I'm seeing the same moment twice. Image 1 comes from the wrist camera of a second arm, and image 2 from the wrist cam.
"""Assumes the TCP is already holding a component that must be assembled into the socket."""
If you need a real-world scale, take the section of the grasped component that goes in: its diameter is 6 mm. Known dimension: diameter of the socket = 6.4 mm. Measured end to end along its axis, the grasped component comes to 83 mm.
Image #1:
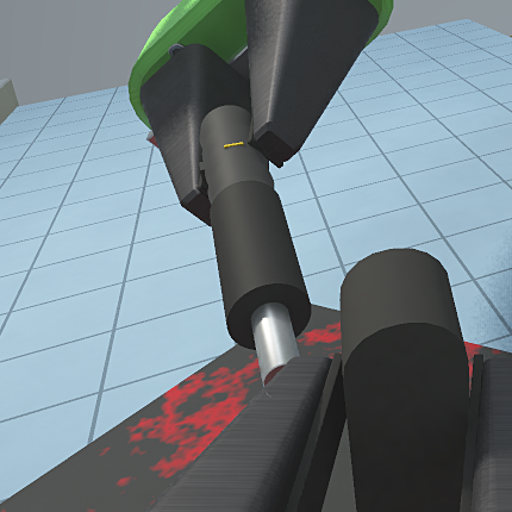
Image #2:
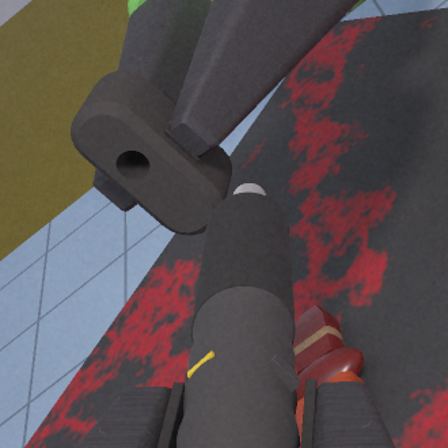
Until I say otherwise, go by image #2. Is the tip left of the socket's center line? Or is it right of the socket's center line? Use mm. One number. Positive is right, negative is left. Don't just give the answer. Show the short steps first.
Tip at [249, 198], socket at [133, 165]
Gap along the axis ≈ 11.7 mm
Pushed straight in, it lands at [255, 166]
Its miss has a component of 117.1 px right
Scale that way ≈ 5.3 px/mm
Offset = 117.1 / 5.3 = 22.1 mm
=> 22.1
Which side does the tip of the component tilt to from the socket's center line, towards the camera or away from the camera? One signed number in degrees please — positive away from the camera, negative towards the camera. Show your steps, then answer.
If it were straight, the component would be seen about 31° from end-on
It's seen about 21° from end-on
Its back end leans 31 - 21 = 10° towards the camera, so its tip points away from the camera
=> 10
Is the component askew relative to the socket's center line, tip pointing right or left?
left
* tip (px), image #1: [283, 379]
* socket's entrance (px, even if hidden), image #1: [399, 328]
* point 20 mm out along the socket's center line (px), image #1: [388, 246]
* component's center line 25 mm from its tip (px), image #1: [261, 279]
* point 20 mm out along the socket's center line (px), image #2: [107, 221]
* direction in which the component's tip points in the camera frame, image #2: [-0.10, -0.25, 0.96]
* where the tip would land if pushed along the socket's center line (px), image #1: [280, 439]
